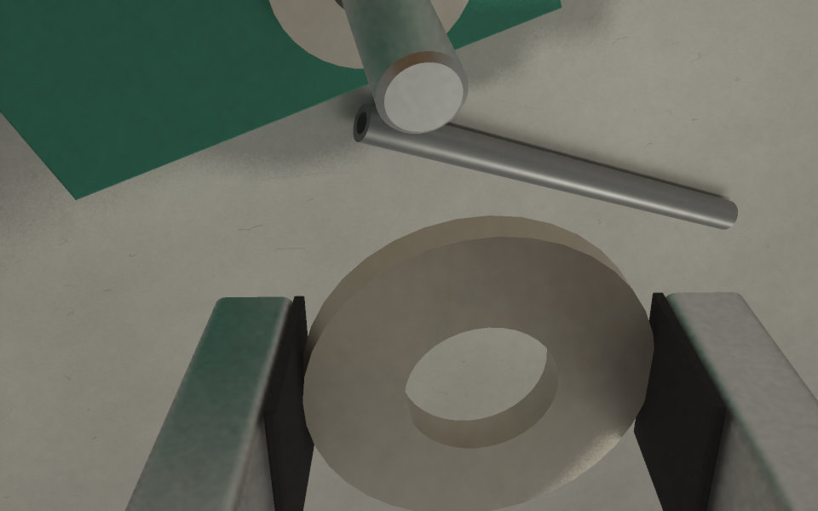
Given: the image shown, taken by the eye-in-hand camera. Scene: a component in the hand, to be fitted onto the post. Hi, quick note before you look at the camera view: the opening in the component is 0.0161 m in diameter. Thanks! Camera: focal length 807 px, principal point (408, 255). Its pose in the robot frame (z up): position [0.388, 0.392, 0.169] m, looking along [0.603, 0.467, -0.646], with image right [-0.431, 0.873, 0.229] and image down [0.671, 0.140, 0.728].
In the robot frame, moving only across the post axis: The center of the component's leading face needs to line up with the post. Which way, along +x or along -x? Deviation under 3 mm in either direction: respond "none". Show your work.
Move right ≈ 5.5 mm, along [-0.67, 0.74, 0.00]
Move to the far side ≈ -6.0 mm, along [0.74, 0.67, 0.07]
x: 5.5 × -0.67 + -6.0 × 0.74 = -8.1 mm
Answer: -x
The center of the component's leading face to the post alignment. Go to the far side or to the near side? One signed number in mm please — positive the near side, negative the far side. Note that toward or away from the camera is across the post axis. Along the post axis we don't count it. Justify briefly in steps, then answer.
Leading end at (473, 364), post at (423, 98)
Gap along the axis ≈ 40.1 mm
Pushed straight on, it lands at (399, 144)
Its miss has a component of 34.8 px to the far side
Scale that way ≈ 5.81 px/mm
Offset = 34.8 / 5.81 = 6.0 mm
Answer: 6.0
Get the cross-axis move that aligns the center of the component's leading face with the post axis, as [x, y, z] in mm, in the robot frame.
[-8.1, 0.0, -0.4]
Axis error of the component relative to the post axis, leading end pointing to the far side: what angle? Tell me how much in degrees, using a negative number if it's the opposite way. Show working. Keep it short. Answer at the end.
Leading end at (473, 364)
10 mm back along its center line: (494, 429)
If it were straight, that would be at (500, 443)
The difference has a component of 12.6 px to the near side
At about 5.35 px/mm, that's 12.6 / 5.35 = 2.4 mm
Its tail end leans asin(2.4 / 10) = 14° that way, so its leading end points to the far side
Answer: 14
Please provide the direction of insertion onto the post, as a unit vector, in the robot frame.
[0.05, 0.05, -1.00]
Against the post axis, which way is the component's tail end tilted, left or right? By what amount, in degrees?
0°
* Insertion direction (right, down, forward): [-0.21, -0.68, 0.70]
